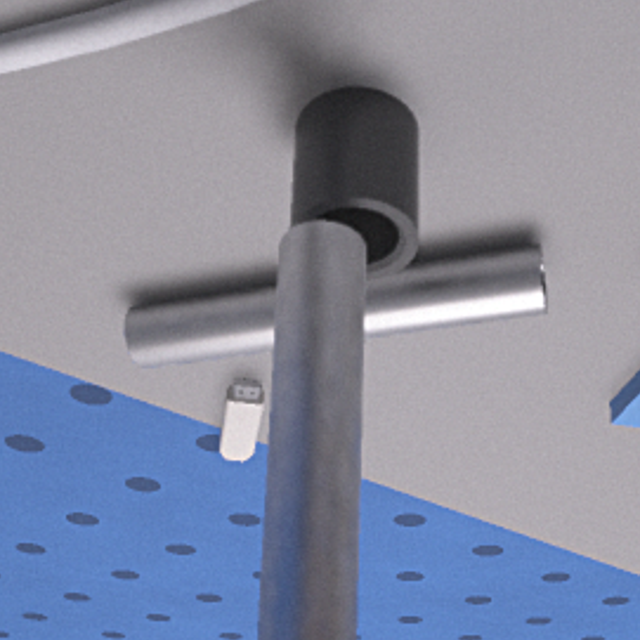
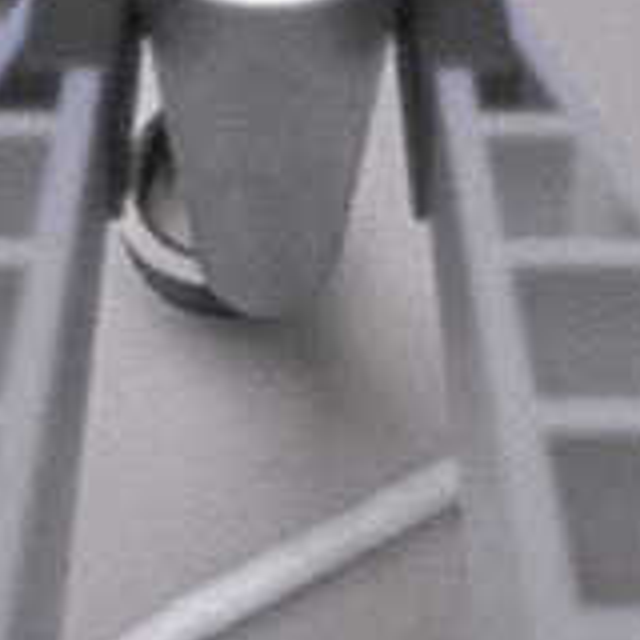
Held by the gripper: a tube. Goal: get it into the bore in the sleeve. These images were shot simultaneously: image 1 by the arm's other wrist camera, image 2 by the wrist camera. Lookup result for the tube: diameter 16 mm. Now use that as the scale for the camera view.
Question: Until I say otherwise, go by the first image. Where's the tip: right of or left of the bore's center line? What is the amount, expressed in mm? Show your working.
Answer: Tip at (322, 250), bore at (353, 242)
Gap along the axis ≈ 9.6 mm
Pushed straight in, it lands at (324, 206)
Its miss has a component of 30.6 px left
Scale that way ≈ 5.24 px/mm
Offset = 30.6 / 5.24 = 5.8 mm
Final answer: left, 5.8 mm

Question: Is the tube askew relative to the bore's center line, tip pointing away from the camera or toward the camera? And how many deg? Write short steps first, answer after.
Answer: If it were straight, the tube would be seen about 53° from end-on
It's seen about 53° from end-on
Its back end leans 53 - 53 = 0°
Final answer: 0°

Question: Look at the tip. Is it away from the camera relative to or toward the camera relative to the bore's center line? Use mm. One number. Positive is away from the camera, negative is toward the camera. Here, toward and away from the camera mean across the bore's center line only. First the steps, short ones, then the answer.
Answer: The first image: tip at (322, 250), bore at (353, 242)
The second image: tip at (268, 241), bore at (216, 173)
Let g be the gap along the axis, d the offset away from the first image's camera, and s the offset to the right in the first image
s ≈ -5.8 mm
In the first image it looks 1.6 mm out along the axis: 0.79 g + 0.61 d + 0.01 s = 1.6
In the second image it looks -7.9 mm out along the axis: 0.22 g + 0.97 d + 0.11 s = -7.9
Solving: g = 9.6 mm, d = -9.7 mm
Final answer: -9.7
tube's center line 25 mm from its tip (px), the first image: (317, 369)
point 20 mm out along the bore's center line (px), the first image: (351, 330)
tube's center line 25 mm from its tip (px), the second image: (268, 191)
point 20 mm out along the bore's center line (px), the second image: (210, 130)
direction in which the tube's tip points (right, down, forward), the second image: [0.00, 0.33, 0.95]
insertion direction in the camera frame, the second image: [0.00, 0.33, 0.95]
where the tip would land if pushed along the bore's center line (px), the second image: (268, 257)

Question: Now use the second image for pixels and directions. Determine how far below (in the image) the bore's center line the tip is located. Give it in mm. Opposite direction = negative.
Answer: 9.6
